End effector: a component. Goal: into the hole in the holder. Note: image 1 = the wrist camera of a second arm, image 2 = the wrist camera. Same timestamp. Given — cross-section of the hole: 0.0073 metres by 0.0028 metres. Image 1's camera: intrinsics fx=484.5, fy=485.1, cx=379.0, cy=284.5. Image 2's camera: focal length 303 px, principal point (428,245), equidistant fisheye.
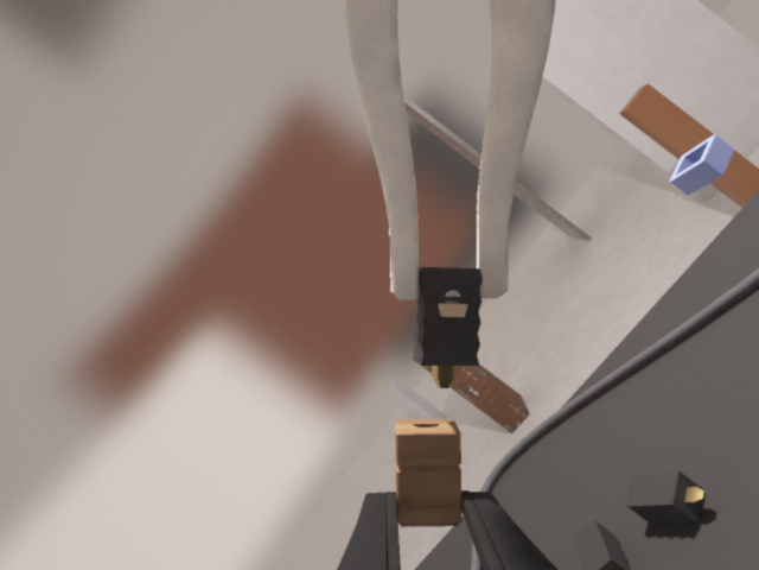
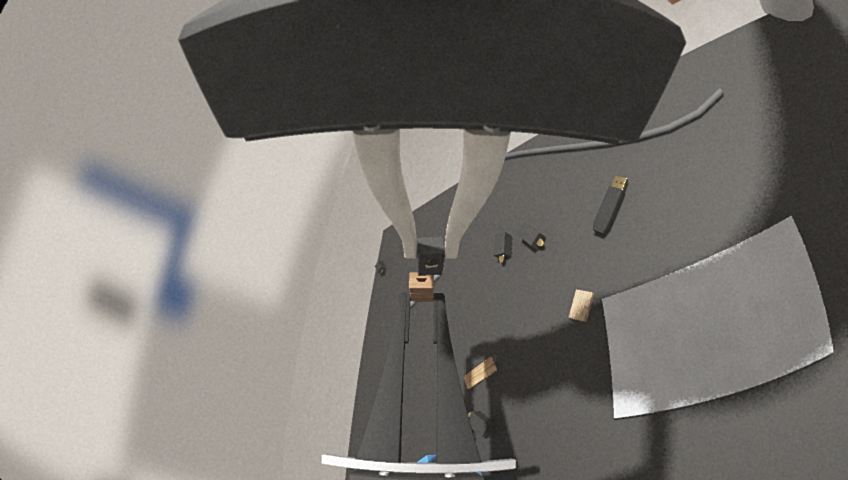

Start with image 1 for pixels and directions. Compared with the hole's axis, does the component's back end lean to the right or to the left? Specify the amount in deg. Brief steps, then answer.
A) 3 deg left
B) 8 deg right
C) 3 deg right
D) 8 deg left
Tip at (444,388)
30 mm back along its center line: (447,272)
If it were straight, that would be at (442,272)
The difference has a component of 5.6 px to the right
At about 3.9 px/mm, that's 5.6 / 3.9 = 1.4 mm
Its back end leans asin(1.4 / 30) = 3° that way, so its tip points to the left
So: C
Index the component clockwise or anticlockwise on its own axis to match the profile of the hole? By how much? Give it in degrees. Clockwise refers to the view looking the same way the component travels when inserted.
Clockwise, 6 deg
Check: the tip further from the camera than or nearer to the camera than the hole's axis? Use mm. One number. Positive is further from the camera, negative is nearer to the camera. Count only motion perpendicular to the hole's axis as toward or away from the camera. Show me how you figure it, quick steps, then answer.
Image 1: tip at (444,388), hole at (426,425)
Image 2: tip at (428,272), hole at (421,279)
Let g be the gap along the axis, d the offset away from image 1's camera, and s the offset to the right in image 1
s ≈ 4.7 mm
In image 1 it looks 9.4 mm out along the axis: 0.96 g + 0.28 d - 0.01 s = 9.4
In image 2 it looks 4.7 mm out along the axis: 0.47 g + 0.87 d - 0.15 s = 4.7
Solving: g = 9.5 mm, d = 1.1 mm
So: 1.1
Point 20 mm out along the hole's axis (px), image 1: (425,348)
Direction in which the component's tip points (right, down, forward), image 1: [-0.03, 1.00, 0.04]
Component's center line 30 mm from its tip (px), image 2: (431,246)
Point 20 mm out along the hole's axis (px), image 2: (420,264)
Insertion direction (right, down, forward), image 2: [0.00, 0.57, 0.82]
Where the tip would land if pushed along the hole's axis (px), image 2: (428,279)
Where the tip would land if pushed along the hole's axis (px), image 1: (444,424)
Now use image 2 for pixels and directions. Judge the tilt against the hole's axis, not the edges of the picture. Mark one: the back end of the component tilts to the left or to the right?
right
